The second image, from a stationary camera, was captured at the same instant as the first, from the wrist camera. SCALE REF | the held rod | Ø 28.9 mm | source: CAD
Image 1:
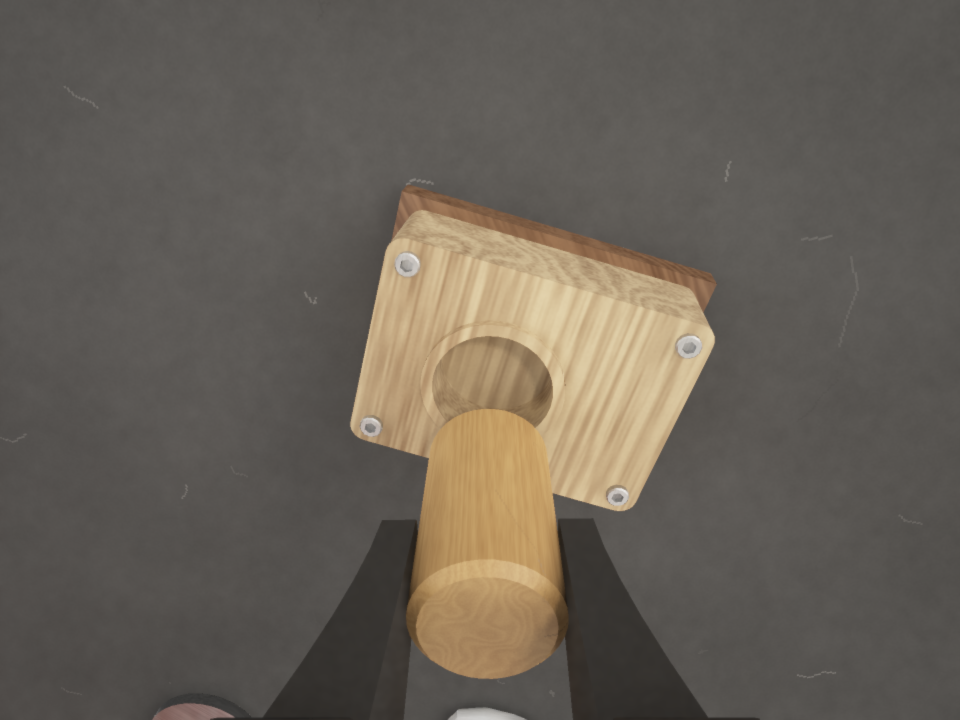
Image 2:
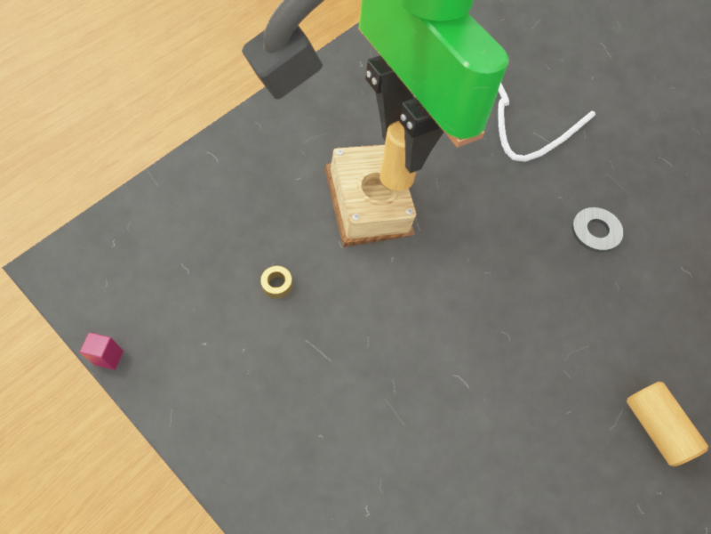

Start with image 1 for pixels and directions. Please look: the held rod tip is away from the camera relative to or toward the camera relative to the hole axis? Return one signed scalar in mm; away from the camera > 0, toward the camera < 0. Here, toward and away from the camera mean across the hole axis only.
16.5

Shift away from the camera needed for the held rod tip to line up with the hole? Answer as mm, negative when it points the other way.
-16.5

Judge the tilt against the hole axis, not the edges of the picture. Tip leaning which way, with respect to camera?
Away from the camera.

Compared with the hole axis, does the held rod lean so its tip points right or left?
left

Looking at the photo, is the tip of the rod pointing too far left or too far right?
It's pointing too far left.
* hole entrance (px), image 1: (492, 391)
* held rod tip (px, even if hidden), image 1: (488, 454)
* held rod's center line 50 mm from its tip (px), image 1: (487, 614)
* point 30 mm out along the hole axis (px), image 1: (478, 466)
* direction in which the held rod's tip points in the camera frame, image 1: [0.02, -0.44, 0.90]
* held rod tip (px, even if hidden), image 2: (396, 178)
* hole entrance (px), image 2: (378, 186)
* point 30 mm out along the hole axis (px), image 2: (385, 163)
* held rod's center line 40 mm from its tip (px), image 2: (403, 144)
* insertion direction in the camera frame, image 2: [-0.14, 0.47, 0.87]
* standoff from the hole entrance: 3.1 mm
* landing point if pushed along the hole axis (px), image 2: (395, 181)
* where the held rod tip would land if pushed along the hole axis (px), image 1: (489, 447)

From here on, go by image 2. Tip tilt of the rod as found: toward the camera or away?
As found, the tip is tilted 3° toward the camera.

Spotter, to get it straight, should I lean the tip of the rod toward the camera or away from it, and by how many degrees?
Away from the camera, 3°
